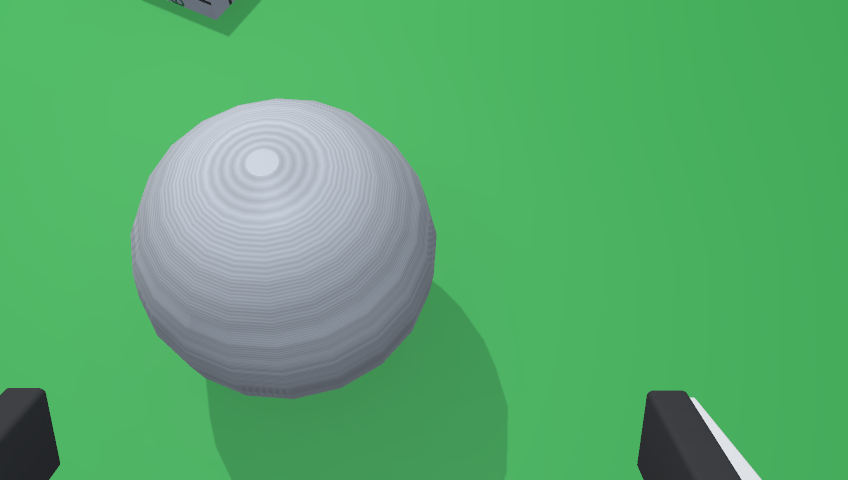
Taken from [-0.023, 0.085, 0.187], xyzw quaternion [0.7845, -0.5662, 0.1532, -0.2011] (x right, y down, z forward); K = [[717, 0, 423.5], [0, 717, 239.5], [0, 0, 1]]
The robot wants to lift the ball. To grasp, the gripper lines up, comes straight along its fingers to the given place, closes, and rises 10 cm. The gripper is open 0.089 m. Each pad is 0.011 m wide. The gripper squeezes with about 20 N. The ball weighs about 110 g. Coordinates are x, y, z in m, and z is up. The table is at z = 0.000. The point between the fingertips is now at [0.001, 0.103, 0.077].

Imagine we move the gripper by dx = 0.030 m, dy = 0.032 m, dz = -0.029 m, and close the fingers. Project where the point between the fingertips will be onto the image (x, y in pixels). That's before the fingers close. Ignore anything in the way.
[271, 281]

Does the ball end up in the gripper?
No

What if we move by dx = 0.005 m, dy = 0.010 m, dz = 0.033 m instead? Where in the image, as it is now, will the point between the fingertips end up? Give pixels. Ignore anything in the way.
[262, 289]
